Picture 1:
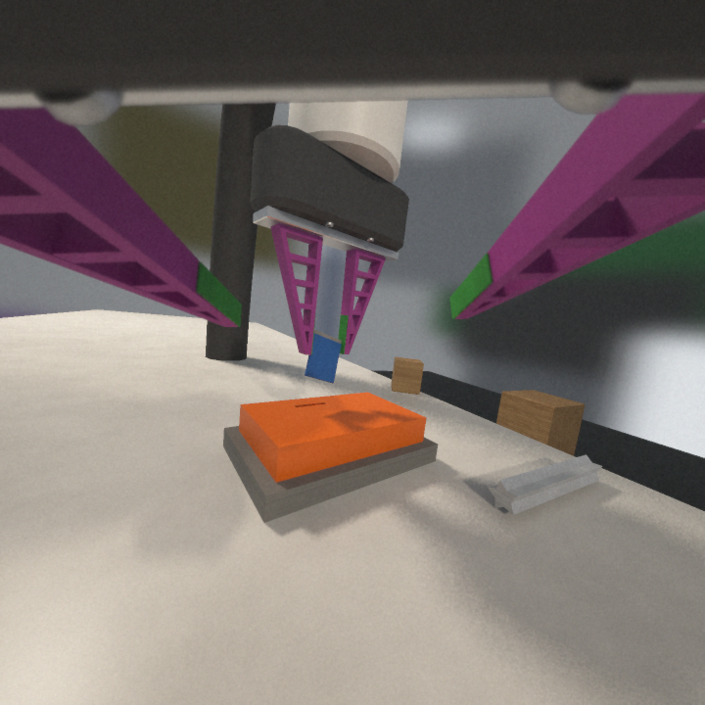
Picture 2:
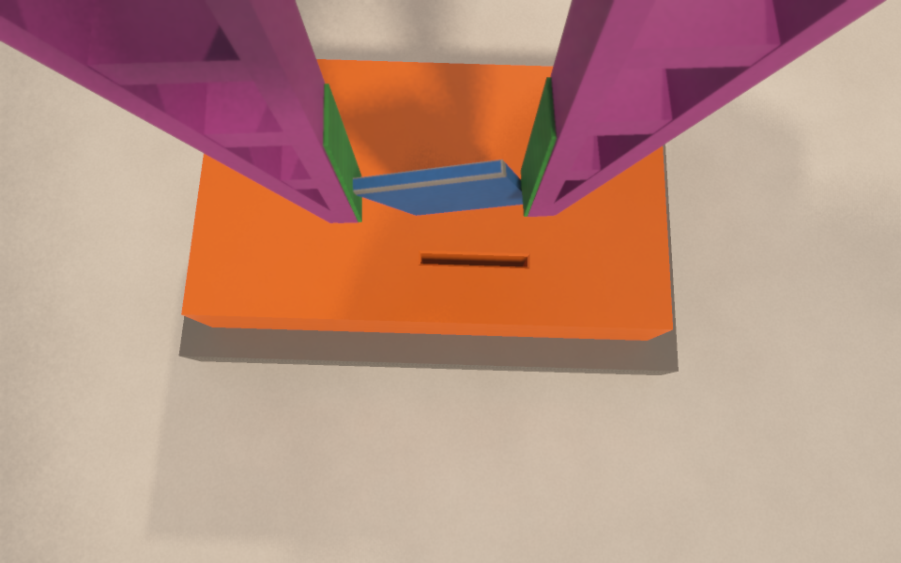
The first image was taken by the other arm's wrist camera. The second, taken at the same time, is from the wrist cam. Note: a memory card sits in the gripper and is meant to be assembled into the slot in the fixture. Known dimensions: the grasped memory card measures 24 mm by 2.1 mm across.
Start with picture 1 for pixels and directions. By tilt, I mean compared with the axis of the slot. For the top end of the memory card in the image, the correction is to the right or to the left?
left
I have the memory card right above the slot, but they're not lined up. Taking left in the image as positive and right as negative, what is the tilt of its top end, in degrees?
-6°
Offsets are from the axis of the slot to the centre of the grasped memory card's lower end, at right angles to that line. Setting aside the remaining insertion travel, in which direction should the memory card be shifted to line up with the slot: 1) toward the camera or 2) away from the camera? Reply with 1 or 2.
2
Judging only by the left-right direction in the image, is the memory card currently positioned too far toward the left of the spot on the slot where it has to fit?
No
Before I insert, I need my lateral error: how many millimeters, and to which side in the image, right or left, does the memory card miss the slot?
3.9 mm, right
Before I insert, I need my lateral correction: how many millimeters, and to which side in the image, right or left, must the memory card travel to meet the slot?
3.9 mm, left
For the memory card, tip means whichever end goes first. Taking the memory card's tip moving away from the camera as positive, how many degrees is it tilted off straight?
-19°
